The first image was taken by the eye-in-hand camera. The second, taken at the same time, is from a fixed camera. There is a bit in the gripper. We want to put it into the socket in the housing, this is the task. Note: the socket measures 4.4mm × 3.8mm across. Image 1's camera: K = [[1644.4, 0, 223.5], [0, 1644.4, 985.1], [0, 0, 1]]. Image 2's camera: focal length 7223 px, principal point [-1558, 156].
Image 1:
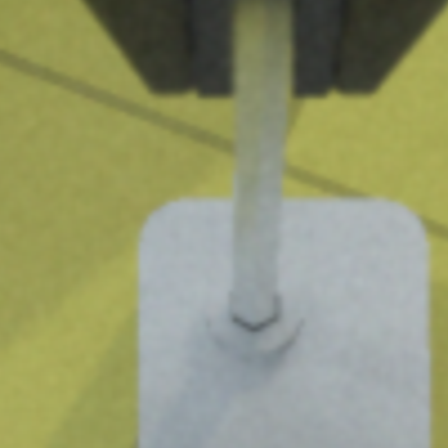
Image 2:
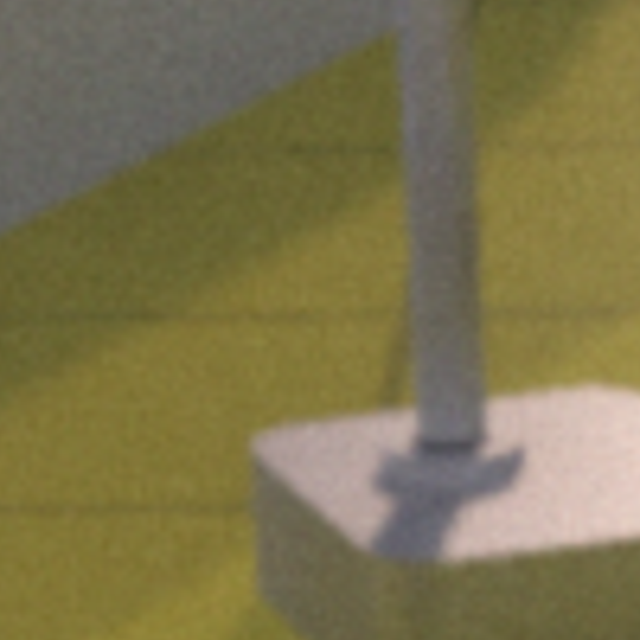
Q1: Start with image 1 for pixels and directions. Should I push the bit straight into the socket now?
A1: Yes. It's lined up and straight, so slide it straight in.
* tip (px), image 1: [254, 305]
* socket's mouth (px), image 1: [254, 306]
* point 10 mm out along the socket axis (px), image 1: [256, 239]
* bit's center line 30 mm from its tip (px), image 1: [261, 65]
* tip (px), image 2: [451, 436]
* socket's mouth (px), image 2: [451, 439]
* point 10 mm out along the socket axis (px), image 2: [445, 279]
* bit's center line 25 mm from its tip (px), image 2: [435, 33]
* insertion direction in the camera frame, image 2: [0.11, 0.96, 0.26]
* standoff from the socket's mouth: 0.2 mm
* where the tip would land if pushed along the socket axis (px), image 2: [451, 438]
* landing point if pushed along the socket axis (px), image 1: [254, 306]
